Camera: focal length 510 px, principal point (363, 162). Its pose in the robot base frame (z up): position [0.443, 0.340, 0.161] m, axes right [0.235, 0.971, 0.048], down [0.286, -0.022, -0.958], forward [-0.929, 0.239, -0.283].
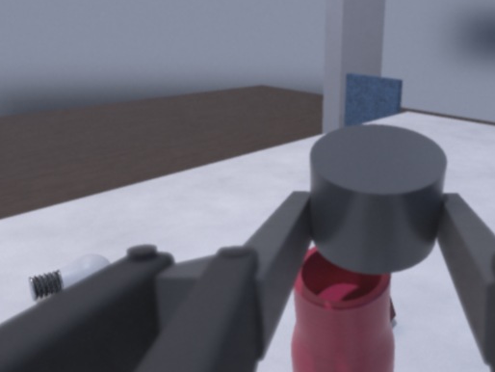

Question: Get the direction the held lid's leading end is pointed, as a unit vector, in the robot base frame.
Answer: [-0.24, 0.07, -0.97]
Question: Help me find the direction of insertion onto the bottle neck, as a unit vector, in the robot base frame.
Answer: [-0.24, 0.10, -0.97]
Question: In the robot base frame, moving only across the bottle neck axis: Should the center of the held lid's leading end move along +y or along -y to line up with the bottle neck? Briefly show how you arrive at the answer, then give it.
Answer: Move right ≈ -9.2 mm, along [0.22, 0.97, 0.04]
Move farther from the camera ≈ 4.9 mm, along [-0.94, 0.21, 0.26]
y: -9.2 × 0.97 + 4.9 × 0.21 = -7.9 mm
So: -y
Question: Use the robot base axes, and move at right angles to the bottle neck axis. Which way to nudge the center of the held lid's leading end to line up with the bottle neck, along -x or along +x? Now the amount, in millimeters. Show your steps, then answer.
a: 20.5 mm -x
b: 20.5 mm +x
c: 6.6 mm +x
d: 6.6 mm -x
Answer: Move right ≈ -9.2 mm, along [0.22, 0.97, 0.04]
Move farther from the camera ≈ 4.9 mm, along [-0.94, 0.21, 0.26]
x: -9.2 × 0.22 + 4.9 × -0.94 = -6.6 mm
So: d
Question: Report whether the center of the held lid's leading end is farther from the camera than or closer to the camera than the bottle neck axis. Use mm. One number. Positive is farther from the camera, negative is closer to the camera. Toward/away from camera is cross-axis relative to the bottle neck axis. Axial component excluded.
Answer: -4.9
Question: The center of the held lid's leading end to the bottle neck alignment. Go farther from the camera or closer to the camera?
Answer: farther
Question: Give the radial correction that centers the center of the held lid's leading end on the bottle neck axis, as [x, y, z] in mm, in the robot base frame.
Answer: [-6.7, -7.9, 0.9]
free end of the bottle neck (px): (341, 270)
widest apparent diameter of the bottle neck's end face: 95 px
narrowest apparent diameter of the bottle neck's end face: 67 px
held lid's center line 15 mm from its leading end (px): (376, 185)
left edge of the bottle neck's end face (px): (294, 270)
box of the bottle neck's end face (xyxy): [294, 239, 389, 306]
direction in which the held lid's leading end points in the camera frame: [-0.04, 0.86, 0.52]
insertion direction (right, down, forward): [-0.01, 0.85, 0.52]
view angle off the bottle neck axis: 47°
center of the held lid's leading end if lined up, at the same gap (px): (340, 219)
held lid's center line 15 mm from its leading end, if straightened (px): (374, 186)
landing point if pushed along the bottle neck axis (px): (372, 282)
